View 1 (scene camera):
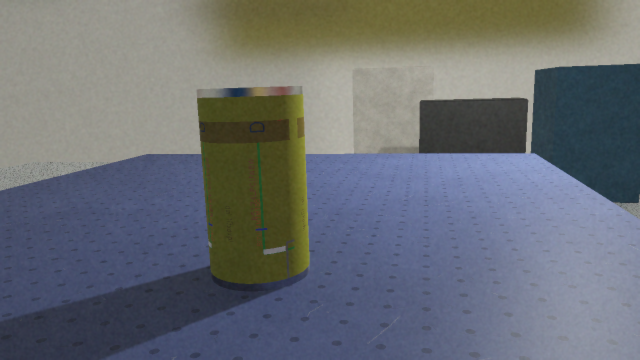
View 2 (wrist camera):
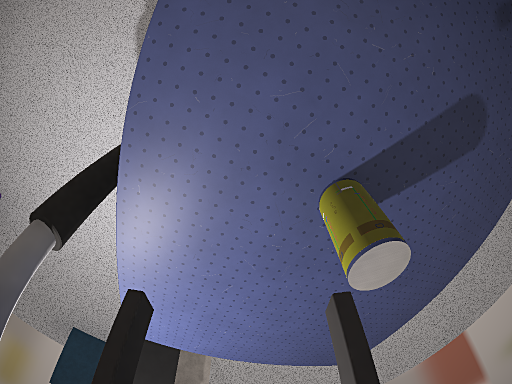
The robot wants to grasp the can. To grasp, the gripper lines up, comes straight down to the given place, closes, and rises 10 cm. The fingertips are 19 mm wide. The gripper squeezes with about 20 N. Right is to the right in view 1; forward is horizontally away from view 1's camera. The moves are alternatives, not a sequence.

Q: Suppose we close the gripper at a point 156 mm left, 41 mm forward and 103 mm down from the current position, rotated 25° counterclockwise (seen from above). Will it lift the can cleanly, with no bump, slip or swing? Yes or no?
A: No

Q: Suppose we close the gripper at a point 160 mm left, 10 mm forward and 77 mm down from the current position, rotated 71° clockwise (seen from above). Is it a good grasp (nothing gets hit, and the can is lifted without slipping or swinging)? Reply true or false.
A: false

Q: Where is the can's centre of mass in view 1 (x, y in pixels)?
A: (255, 182)
